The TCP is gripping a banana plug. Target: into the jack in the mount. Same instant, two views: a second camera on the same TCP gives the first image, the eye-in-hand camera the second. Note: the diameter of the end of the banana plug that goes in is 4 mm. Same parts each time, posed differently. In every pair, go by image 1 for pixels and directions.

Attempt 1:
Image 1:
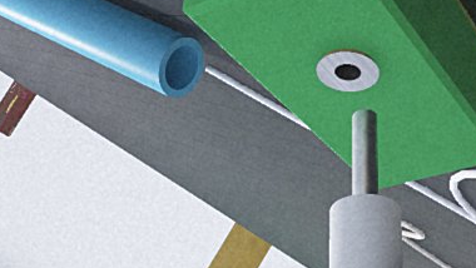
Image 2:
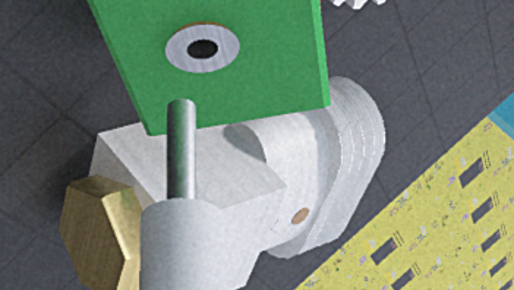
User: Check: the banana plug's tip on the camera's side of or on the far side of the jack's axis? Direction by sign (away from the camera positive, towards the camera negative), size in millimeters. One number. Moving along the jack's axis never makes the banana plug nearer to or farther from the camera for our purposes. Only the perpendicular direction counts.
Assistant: -1
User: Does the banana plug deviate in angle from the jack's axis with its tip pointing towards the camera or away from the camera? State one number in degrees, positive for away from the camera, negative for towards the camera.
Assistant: 1
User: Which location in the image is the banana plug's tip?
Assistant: (365, 113)
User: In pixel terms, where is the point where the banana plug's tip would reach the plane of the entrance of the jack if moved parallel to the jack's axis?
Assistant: (367, 68)

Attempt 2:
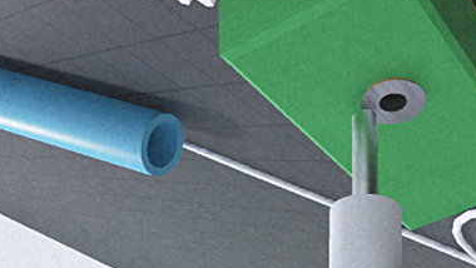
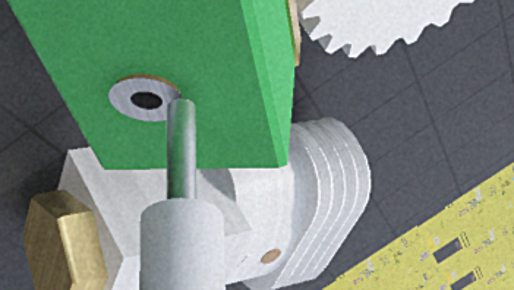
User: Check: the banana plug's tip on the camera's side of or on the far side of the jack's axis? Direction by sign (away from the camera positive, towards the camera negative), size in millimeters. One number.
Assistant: 1
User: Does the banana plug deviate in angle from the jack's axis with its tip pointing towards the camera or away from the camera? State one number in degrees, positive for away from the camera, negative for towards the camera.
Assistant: -4
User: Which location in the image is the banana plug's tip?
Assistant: (365, 113)
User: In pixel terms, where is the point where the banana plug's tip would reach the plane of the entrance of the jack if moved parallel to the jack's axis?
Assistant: (365, 112)

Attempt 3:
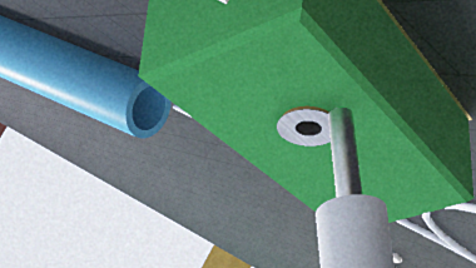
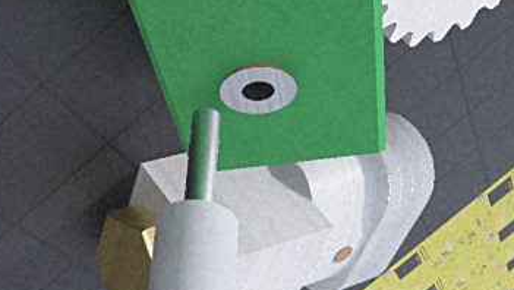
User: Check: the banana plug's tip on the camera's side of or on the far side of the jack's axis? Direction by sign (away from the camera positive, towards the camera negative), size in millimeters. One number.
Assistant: -6
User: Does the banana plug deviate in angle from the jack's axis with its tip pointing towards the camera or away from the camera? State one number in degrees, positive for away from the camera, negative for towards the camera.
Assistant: -2
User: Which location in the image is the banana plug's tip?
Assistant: (340, 111)
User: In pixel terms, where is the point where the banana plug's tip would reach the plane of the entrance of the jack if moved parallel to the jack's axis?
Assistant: (340, 107)

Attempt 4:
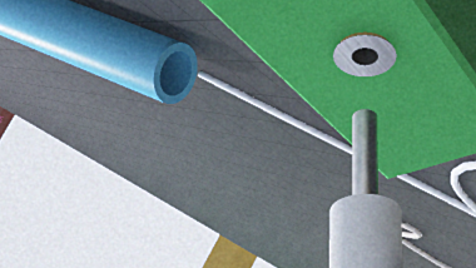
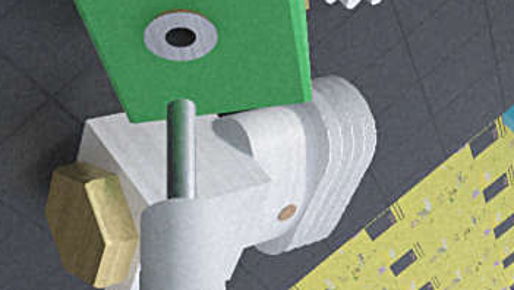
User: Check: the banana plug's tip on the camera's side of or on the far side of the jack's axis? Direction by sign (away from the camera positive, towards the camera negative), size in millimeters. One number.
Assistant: 0
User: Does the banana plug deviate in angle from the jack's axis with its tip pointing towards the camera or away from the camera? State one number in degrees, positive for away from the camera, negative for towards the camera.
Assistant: 0
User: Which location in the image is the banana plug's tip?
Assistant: (365, 113)
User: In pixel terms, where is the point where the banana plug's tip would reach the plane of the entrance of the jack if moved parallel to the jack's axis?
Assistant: (364, 56)
